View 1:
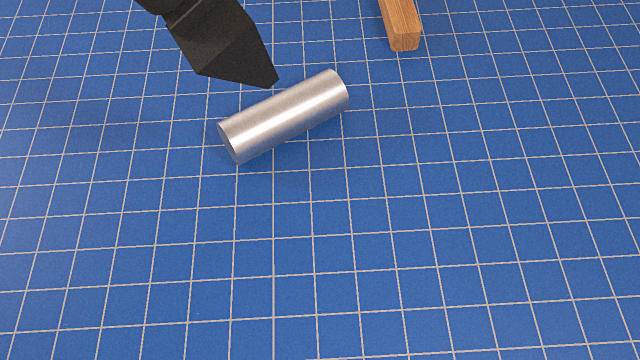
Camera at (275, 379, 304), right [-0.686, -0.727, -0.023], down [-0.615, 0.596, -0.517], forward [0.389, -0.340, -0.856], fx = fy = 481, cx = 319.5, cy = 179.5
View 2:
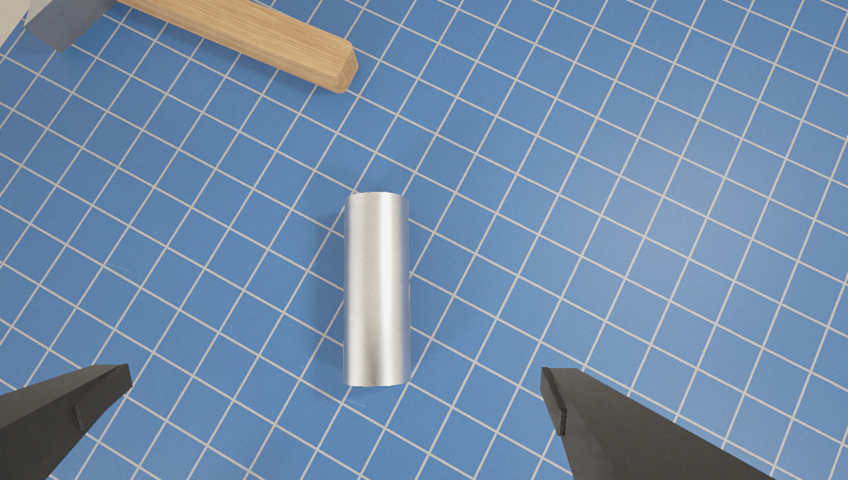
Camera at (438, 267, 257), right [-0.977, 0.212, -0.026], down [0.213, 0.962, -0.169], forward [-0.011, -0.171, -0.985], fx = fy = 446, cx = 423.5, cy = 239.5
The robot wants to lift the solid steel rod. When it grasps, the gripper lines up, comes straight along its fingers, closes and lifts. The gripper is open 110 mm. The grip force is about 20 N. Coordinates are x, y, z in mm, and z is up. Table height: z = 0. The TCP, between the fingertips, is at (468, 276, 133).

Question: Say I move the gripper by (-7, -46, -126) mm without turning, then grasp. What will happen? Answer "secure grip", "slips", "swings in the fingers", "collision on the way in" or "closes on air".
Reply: secure grip

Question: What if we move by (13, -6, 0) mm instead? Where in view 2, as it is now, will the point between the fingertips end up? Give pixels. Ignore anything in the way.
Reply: (281, 364)

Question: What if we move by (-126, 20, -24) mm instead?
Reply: (750, 345)

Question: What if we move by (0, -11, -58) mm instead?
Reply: (361, 330)

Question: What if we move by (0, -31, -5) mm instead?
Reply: (318, 267)

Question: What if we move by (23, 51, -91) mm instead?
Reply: (349, 474)

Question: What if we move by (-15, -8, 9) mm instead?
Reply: (378, 336)

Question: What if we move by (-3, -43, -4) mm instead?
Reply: (321, 224)

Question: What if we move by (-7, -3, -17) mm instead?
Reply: (368, 355)
